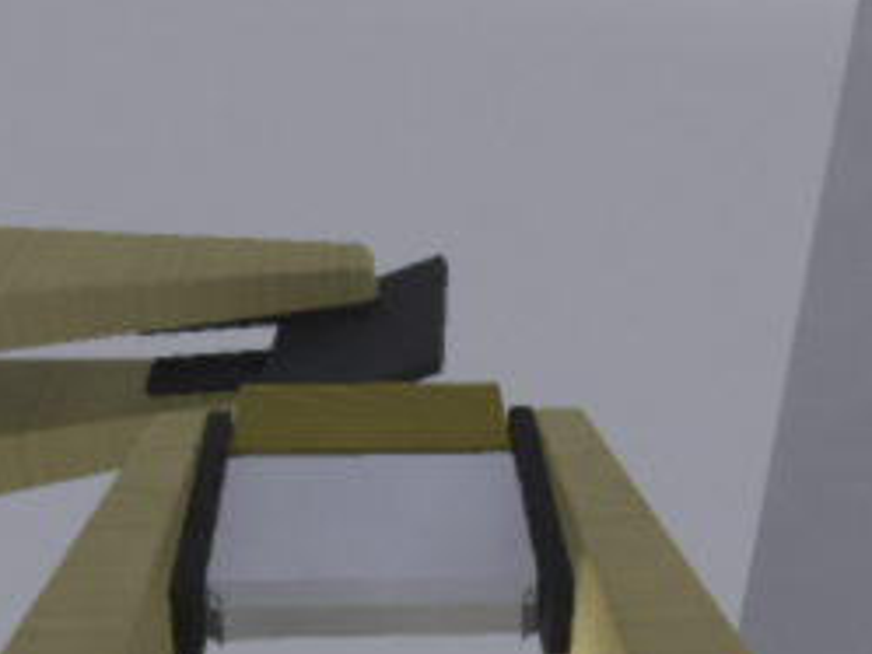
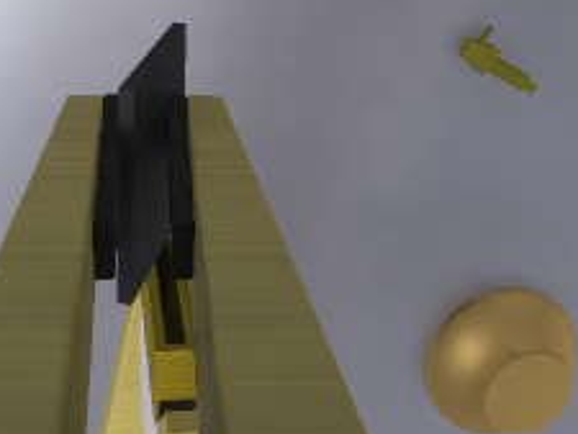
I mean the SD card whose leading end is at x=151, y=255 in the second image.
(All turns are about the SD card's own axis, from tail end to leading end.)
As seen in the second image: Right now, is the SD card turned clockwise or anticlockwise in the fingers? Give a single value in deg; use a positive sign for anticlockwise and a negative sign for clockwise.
-18
